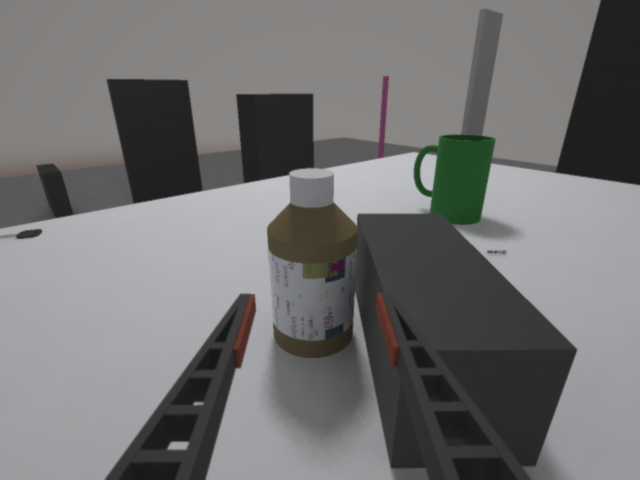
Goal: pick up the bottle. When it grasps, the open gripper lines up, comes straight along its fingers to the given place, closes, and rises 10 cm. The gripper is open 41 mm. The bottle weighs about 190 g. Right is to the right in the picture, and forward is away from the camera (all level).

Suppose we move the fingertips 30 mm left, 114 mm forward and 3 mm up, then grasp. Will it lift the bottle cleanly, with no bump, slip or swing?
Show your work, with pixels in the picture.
Open fingertips: (238, 198) and (303, 198)
Their height above the table: 105 mm
Way in: a finger hits the bottle at (310, 207).
Answer: No

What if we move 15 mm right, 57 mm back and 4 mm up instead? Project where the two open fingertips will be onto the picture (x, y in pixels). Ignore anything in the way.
(285, 453) and (501, 450)

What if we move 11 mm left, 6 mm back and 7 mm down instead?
(222, 328) and (345, 327)

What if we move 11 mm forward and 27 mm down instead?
(265, 345) and (368, 344)

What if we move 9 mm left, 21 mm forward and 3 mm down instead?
(242, 278) and (345, 278)
